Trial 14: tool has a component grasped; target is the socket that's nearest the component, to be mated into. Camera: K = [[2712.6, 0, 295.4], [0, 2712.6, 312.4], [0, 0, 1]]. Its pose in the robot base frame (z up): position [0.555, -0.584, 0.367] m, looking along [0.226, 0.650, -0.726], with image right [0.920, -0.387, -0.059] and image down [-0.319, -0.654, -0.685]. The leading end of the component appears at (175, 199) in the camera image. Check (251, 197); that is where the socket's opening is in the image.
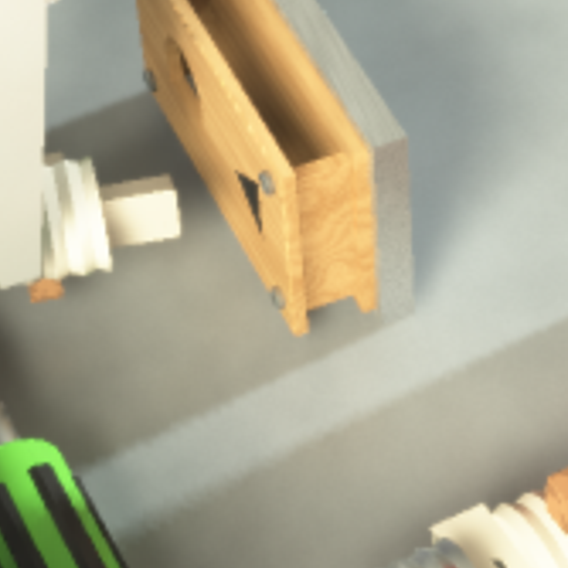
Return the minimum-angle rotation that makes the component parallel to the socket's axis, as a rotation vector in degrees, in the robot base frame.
[0, 0, 12]
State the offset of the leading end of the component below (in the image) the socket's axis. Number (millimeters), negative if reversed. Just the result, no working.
-4.0
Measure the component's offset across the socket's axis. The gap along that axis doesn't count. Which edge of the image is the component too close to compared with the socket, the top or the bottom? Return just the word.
top
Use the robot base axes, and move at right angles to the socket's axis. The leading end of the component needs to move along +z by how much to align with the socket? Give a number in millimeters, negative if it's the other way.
-0.3
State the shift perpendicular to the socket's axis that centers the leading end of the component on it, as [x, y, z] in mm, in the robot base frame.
[0.0, -5.3, -0.3]
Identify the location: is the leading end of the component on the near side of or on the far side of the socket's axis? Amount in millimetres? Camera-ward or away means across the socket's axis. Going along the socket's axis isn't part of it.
Hard to tell from this view: somewhere between 0.0 mm and 12.0 mm to the far side. I'd look again from closer, or from another side.
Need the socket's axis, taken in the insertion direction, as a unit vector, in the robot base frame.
[1.00, 0.00, 0.00]
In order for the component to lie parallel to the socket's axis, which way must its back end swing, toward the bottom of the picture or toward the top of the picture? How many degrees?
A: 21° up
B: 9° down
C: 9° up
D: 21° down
B
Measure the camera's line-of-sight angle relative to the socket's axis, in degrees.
77
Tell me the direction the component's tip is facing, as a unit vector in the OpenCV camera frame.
[0.98, -0.17, 0.09]
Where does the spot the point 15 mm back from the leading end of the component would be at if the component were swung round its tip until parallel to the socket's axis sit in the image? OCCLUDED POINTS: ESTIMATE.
(98, 225)
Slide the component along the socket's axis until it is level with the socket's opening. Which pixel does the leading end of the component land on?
(240, 178)
